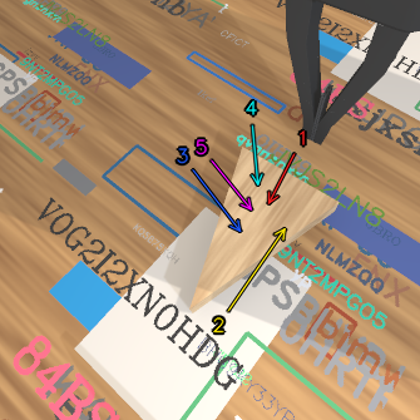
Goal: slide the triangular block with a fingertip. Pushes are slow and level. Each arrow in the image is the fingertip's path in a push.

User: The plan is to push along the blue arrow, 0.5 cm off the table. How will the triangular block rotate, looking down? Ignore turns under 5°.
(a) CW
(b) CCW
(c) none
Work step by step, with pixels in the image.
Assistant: The push goes from (192, 169) to (240, 231).
In the image, it goes mostly down.
The center of mass is at (259, 218).
The push's line passes left of the center of mass.
Pushing down, left of the center of mass, turns it counterclockwise.
Answer: b
